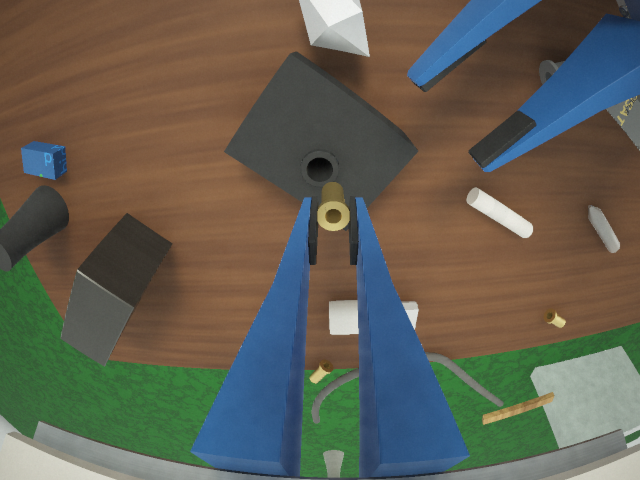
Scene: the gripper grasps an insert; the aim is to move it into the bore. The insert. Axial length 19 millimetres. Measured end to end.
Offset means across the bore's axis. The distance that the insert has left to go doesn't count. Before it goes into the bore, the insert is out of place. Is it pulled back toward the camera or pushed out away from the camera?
Pushed out
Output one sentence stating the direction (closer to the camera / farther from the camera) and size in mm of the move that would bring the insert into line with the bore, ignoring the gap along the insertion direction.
Move it 6 mm closer to the camera.
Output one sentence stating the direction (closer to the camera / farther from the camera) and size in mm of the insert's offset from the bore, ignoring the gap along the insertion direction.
The insert is 6 mm farther from the camera.
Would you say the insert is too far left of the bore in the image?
No
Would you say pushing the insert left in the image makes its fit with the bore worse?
No
